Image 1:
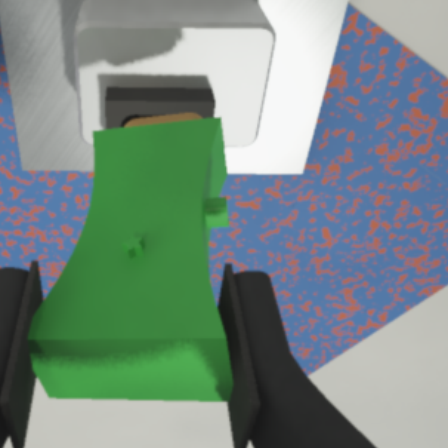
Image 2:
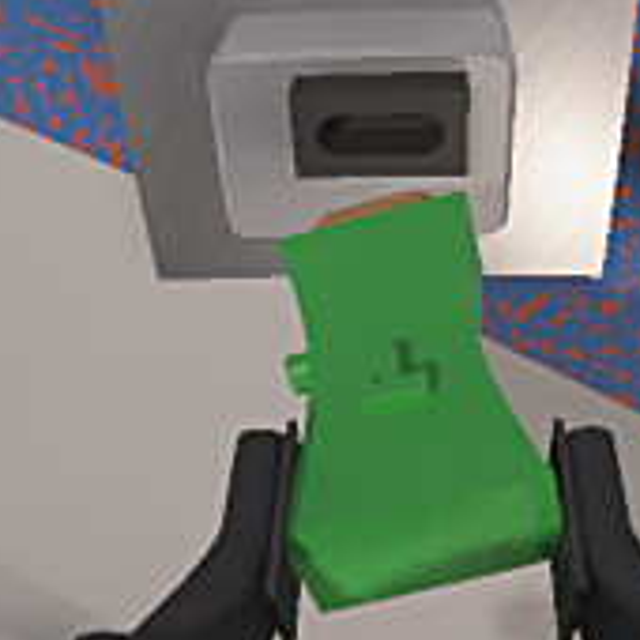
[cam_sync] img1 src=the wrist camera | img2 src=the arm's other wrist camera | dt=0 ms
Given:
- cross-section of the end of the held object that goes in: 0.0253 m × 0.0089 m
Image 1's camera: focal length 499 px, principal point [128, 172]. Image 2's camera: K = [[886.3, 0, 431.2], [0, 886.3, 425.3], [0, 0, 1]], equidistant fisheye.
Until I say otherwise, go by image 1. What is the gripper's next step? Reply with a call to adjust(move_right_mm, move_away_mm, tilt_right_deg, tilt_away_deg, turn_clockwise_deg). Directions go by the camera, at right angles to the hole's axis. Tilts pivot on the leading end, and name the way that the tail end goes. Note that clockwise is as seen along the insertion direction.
adjust(-1.7, 9.9, 7, 0, 12)
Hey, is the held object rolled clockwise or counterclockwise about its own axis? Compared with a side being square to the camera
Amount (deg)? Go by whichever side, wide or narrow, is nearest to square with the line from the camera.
17° counterclockwise
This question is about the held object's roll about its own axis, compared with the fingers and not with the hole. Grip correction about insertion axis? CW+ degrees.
+12°
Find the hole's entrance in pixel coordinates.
[159, 127]
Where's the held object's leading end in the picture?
[164, 127]
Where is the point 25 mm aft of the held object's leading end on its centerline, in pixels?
[156, 178]
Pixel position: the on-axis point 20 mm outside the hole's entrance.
[161, 162]
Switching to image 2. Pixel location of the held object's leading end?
[375, 217]
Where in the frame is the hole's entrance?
[380, 135]
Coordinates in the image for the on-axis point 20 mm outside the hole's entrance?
[376, 184]
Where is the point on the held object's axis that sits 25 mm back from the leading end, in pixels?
[387, 293]
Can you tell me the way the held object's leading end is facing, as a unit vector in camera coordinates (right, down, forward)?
[-0.13, -0.71, 0.69]
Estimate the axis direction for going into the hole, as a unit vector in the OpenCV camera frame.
[-0.01, -0.72, 0.69]
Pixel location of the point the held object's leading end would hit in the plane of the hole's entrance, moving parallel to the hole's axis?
[378, 176]
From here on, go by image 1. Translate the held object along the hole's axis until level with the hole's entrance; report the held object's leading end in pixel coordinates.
[162, 101]
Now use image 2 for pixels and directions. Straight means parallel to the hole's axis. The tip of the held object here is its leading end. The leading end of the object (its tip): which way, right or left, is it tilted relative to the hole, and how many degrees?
Left, 7°
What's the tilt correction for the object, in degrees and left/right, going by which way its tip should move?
7° right
